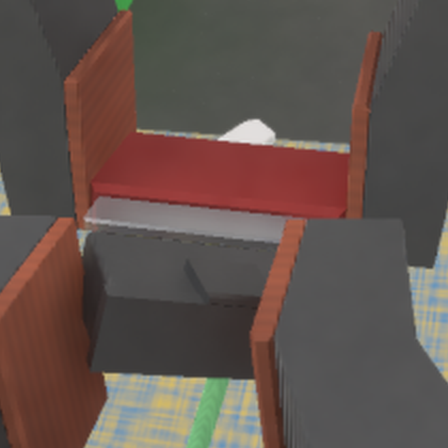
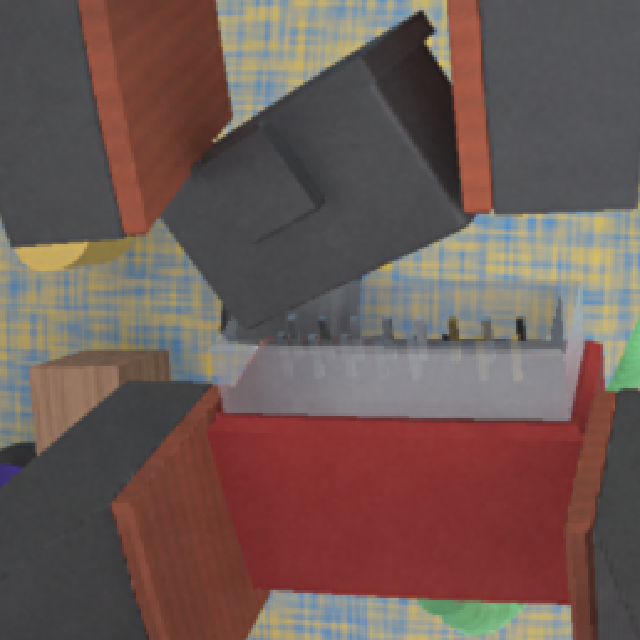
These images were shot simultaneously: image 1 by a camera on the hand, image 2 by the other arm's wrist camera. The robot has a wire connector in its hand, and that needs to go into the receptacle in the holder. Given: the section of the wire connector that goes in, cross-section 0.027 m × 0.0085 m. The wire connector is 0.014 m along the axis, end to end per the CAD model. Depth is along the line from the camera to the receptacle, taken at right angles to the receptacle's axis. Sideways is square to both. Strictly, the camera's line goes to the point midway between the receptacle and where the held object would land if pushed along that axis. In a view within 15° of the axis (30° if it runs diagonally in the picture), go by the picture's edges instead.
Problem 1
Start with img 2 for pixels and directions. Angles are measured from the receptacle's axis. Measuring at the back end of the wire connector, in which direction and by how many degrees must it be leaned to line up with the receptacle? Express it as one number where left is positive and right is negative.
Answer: -26.7°
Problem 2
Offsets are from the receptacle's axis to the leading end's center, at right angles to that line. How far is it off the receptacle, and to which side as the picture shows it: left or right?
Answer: 1.6 mm to the left
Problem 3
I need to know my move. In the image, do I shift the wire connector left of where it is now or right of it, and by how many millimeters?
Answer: Right of it, 1.6 mm
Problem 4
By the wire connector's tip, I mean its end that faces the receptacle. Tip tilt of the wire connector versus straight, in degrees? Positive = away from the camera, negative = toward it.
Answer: -12.6°
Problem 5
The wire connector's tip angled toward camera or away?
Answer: toward
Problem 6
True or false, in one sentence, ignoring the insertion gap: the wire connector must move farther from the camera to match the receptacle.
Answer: True, it must move farther from the camera.
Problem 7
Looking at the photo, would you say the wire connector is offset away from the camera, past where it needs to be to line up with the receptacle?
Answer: No
